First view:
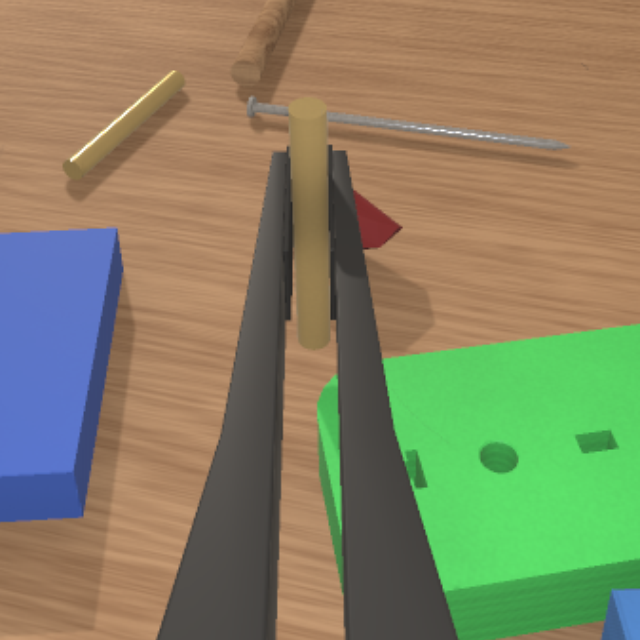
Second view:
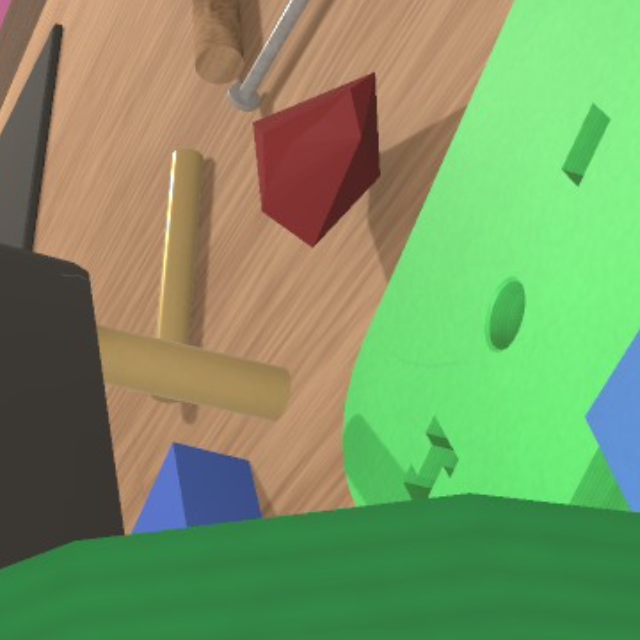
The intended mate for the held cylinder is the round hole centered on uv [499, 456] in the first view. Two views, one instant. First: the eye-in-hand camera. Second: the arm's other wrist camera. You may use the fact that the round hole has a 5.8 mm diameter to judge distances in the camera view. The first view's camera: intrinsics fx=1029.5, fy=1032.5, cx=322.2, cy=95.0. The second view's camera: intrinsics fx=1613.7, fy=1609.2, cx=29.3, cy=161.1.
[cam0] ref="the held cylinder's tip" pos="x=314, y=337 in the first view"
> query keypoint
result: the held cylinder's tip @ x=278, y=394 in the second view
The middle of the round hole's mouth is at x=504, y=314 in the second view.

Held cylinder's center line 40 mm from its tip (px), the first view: x=308, y=141
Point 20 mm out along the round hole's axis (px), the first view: x=509, y=360
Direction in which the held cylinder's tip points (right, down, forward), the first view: [0.02, 0.83, 0.55]
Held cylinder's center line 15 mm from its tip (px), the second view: x=138, y=362
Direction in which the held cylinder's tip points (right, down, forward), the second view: [0.95, 0.24, 0.20]
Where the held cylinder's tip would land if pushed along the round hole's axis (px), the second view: x=325, y=406
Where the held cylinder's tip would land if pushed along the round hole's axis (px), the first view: x=314, y=359
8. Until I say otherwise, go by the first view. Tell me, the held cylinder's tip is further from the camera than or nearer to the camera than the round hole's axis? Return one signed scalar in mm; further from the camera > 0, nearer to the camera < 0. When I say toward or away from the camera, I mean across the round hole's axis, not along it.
+17.7
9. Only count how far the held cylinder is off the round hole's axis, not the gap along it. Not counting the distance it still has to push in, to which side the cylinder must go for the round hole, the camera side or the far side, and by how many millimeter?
To the camera side, 17.7 mm.
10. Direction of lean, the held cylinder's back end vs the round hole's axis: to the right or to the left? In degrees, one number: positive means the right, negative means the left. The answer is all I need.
0
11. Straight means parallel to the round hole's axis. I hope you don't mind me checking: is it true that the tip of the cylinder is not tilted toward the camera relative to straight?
Yes
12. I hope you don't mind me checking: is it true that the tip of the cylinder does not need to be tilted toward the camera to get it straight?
No
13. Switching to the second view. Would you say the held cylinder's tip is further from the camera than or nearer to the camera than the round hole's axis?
Further
